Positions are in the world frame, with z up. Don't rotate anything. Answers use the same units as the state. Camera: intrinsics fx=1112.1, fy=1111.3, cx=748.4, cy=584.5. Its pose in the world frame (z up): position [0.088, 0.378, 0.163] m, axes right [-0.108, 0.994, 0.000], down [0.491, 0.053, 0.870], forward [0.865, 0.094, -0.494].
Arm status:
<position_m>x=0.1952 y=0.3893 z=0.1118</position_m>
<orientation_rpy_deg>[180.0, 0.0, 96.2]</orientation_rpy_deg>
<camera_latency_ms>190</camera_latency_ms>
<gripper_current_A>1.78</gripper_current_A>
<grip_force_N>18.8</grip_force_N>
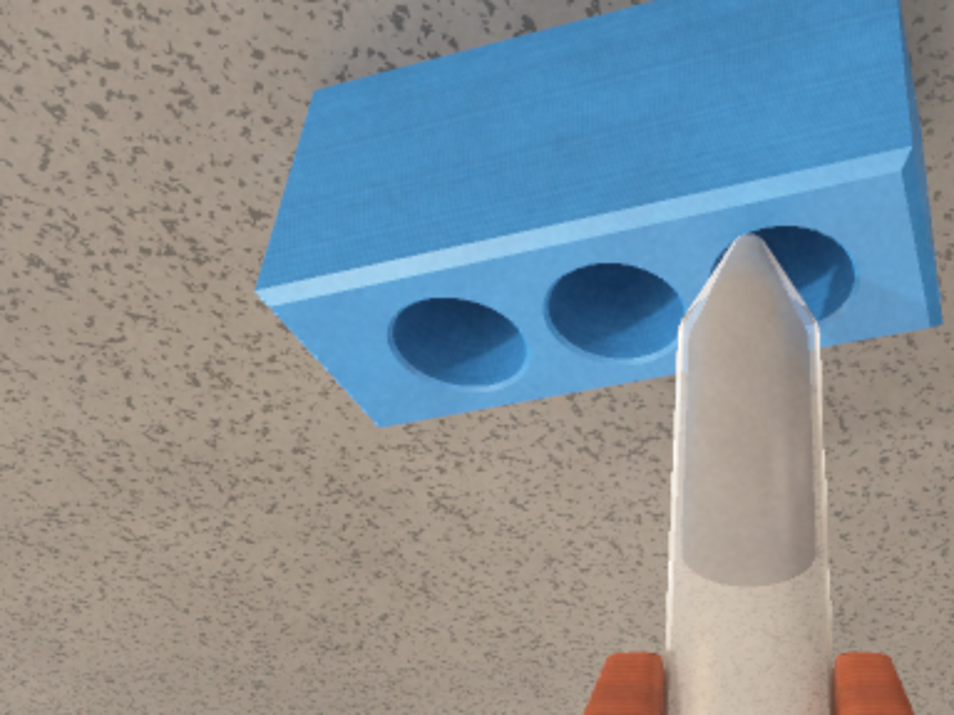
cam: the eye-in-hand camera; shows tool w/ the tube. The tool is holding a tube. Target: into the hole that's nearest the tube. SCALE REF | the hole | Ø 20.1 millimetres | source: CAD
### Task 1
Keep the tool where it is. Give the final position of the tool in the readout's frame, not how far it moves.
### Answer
x=0.1952 y=0.3893 z=0.1118

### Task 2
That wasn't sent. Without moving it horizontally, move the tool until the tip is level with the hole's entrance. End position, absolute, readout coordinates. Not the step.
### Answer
x=0.1952 y=0.3893 z=0.1116
